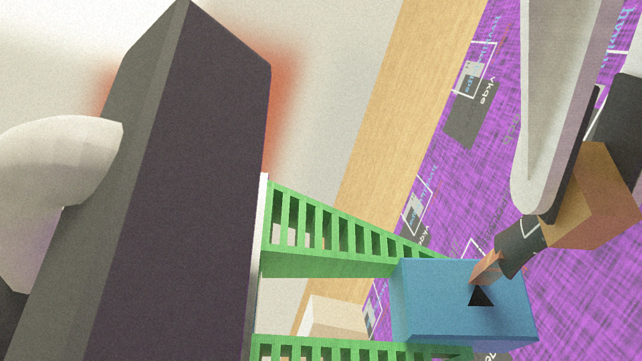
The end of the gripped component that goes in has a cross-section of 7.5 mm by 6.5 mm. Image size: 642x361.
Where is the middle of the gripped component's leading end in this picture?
(476, 278)

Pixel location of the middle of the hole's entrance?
(479, 298)

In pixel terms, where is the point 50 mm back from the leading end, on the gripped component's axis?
(576, 194)

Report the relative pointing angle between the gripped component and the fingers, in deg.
28.6°

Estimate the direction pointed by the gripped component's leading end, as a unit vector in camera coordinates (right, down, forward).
[-0.12, 0.57, 0.81]

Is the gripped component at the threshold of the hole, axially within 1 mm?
yes

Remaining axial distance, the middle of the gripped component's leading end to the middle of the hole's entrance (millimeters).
0.7 mm

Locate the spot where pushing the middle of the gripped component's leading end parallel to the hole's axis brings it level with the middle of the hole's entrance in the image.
(476, 279)

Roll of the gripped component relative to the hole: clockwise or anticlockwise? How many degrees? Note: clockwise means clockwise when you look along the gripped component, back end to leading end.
0.0°

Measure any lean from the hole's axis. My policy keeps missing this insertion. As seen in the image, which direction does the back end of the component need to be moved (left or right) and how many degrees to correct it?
Left, 5.7 degrees

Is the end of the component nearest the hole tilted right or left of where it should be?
left

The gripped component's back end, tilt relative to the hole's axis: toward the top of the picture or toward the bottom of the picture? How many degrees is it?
up, 4.0°

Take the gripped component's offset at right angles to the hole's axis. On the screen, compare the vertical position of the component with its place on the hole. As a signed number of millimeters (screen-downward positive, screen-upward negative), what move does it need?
+6.1 mm

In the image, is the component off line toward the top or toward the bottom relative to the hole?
Toward the top
